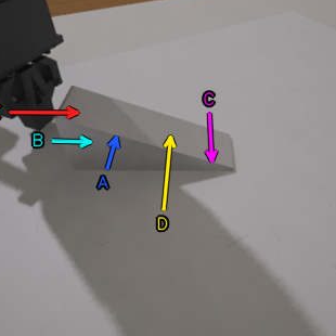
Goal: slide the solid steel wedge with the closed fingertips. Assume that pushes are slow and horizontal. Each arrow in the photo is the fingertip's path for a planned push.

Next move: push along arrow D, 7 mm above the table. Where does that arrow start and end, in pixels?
From (163, 209) to (170, 137)

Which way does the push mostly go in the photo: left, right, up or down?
up

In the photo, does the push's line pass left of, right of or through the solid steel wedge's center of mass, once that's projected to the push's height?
Right of it

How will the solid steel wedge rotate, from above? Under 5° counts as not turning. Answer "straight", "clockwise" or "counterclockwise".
counterclockwise
